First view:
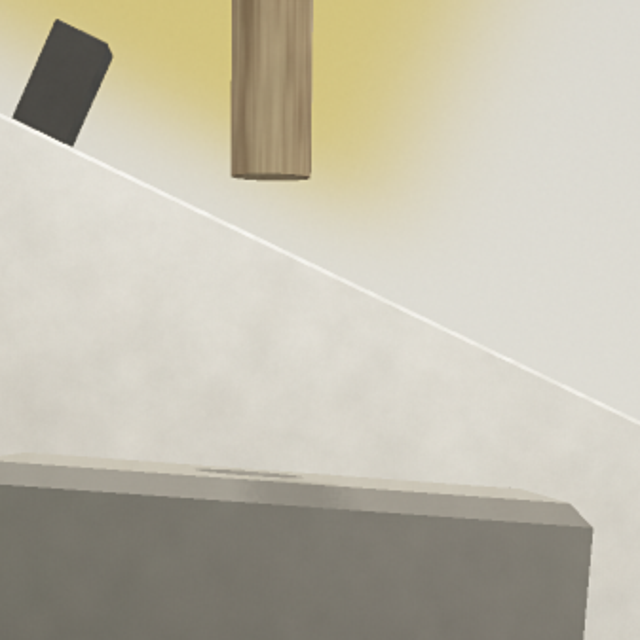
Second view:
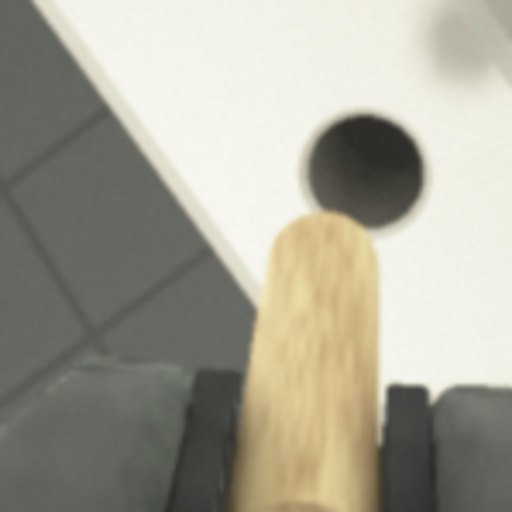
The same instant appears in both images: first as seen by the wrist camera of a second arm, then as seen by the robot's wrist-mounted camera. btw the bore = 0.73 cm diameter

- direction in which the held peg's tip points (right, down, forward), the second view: [-0.03, -0.19, 0.98]
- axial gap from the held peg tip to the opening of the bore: 22.1 mm
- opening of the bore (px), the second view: (365, 174)
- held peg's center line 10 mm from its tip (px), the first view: (272, 37)

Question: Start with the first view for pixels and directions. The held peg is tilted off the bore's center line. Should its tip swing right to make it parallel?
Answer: no

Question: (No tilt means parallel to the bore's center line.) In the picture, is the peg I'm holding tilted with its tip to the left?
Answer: No
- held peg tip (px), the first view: (270, 177)
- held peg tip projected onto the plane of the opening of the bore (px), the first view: (249, 473)
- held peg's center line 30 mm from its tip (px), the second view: (307, 460)
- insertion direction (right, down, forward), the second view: [0.07, -0.18, 0.98]
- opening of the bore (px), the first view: (249, 473)

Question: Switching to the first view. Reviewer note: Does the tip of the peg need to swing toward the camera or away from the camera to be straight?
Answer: The tip needs to swing 4° toward the camera.
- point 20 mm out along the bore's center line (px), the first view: (268, 205)
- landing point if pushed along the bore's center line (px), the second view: (364, 174)
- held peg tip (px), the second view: (322, 267)
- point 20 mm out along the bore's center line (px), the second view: (327, 257)

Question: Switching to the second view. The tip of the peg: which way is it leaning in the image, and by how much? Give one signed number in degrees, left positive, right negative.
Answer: 5°

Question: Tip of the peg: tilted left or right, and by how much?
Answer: Left by 5°
